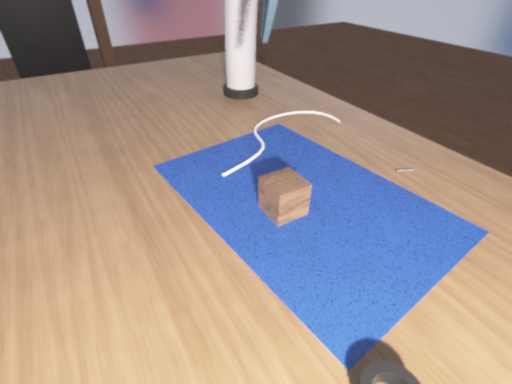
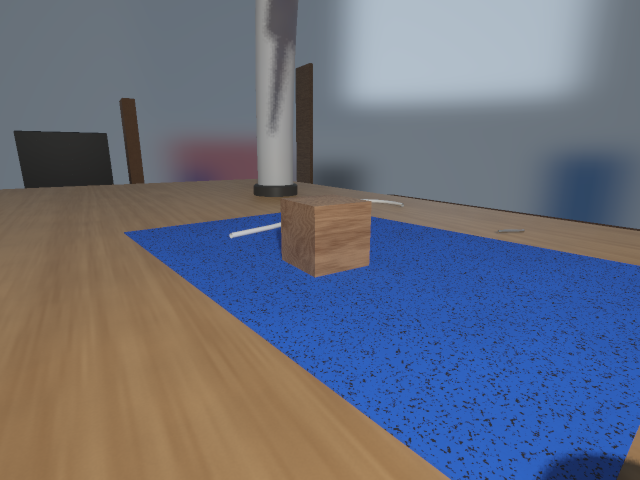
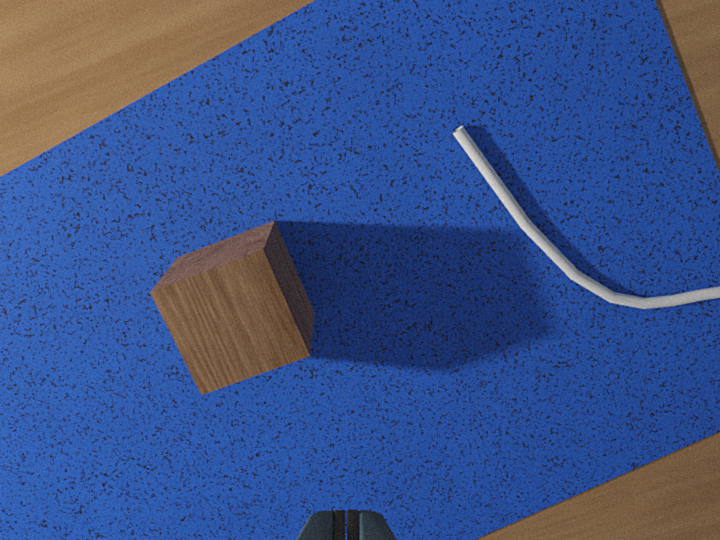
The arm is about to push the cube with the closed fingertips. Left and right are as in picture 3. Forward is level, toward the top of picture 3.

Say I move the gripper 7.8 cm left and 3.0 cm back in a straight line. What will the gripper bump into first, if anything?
Nothing
